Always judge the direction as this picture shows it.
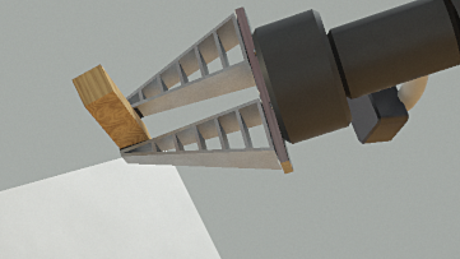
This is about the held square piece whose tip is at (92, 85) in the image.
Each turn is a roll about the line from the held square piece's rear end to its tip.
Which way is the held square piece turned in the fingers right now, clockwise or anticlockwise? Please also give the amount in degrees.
Anticlockwise, 11 degrees
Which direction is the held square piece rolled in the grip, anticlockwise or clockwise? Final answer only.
Anticlockwise
